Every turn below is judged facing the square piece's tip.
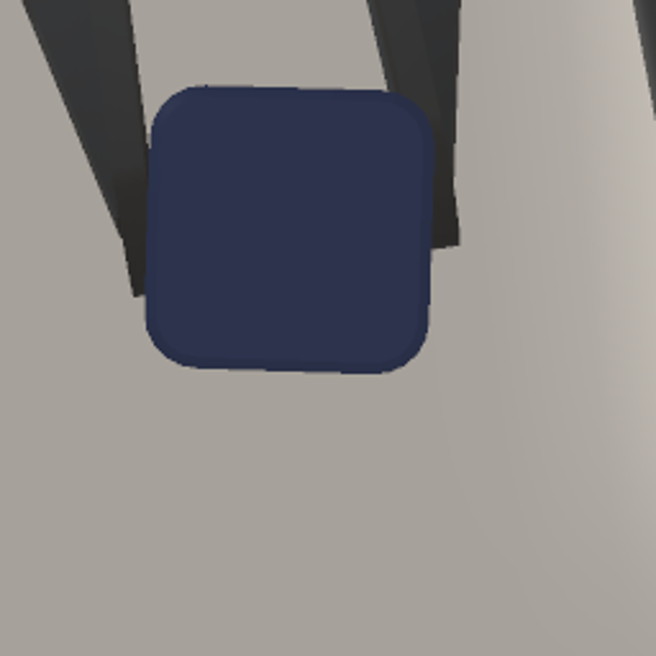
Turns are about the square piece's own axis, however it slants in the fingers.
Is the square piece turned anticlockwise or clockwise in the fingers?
clockwise
